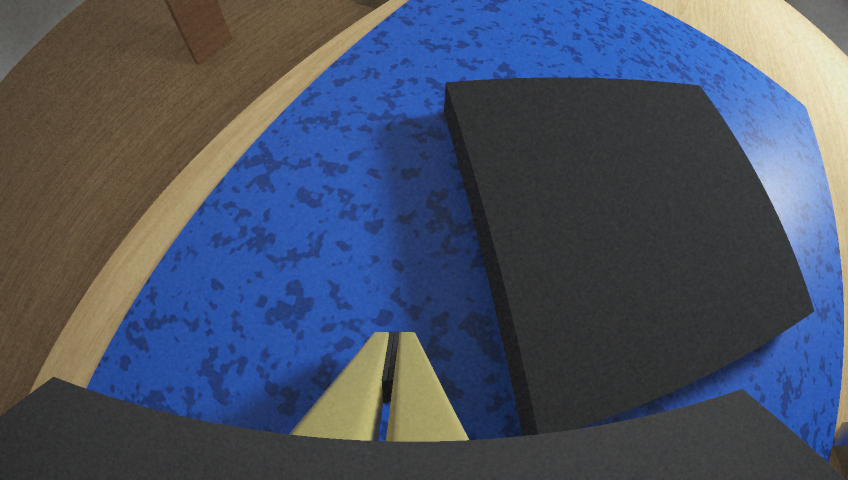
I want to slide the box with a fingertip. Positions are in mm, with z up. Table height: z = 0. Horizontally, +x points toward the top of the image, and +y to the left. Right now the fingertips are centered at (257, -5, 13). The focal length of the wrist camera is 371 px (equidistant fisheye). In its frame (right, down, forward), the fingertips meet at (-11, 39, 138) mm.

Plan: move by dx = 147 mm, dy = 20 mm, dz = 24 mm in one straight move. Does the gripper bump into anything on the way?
No.

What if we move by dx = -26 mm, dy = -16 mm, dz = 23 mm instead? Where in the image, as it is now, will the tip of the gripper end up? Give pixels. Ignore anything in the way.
(439, 410)
